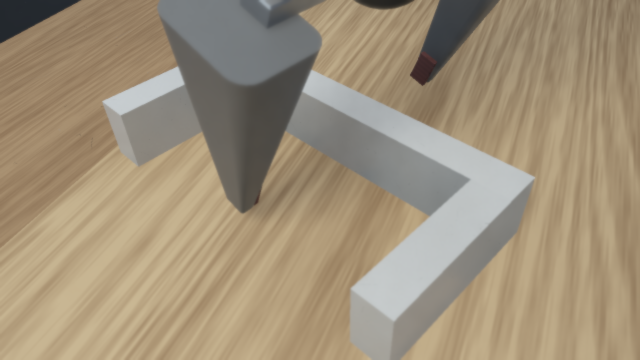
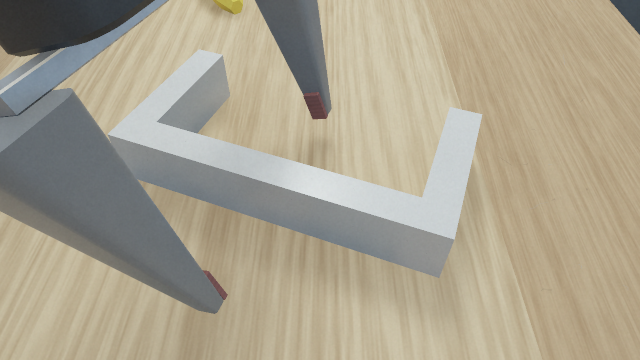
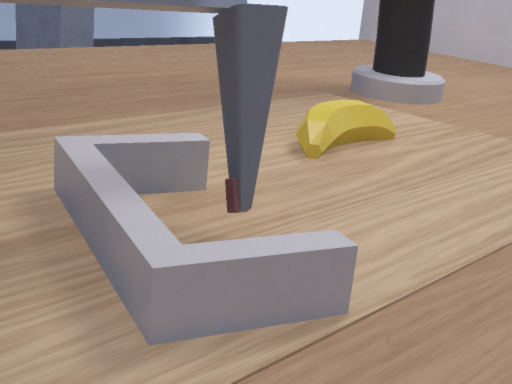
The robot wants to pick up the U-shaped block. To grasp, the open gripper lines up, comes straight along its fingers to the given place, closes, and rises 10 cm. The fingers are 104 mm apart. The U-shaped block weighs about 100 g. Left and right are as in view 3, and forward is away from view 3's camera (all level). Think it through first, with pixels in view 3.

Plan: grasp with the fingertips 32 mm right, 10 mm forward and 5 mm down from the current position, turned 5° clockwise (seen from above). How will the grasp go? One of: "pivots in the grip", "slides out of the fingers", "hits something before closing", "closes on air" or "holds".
Open fingertips: [68, 240] and [305, 225]
Their height above the table: 7 mm
Way in: clear.
The fingers overlap it by 23 mm from their tips.
Width at the pads: 14 mm
Once gripped, the pads press on it head-on.
Weight: about 100 g
Center of mass: [149, 215]
The pads can hold that.
Answer: holds
